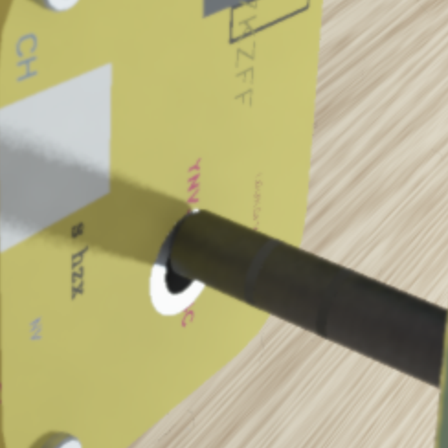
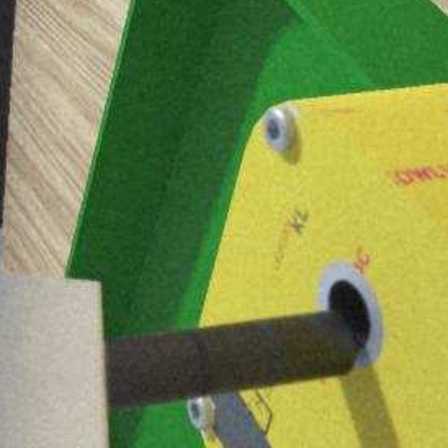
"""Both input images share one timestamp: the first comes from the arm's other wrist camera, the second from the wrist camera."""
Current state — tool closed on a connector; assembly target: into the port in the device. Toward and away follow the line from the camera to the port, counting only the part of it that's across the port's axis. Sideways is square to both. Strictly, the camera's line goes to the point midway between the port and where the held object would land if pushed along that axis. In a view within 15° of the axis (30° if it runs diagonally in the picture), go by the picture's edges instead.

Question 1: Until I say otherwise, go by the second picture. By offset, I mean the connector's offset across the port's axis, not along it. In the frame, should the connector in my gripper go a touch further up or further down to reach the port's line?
up

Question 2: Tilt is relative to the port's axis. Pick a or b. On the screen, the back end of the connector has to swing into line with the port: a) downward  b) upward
a

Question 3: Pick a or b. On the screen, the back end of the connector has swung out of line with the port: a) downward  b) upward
b

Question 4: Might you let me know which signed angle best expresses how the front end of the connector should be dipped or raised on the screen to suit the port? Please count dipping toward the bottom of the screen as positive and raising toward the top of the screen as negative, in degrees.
-2°

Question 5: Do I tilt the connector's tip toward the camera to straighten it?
Yes.

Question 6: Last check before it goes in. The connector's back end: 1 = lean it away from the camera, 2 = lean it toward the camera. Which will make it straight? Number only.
1

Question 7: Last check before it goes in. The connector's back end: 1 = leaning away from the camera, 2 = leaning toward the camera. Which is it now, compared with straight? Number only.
2

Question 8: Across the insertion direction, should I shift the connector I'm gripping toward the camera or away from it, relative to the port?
I should shift it toward the camera.
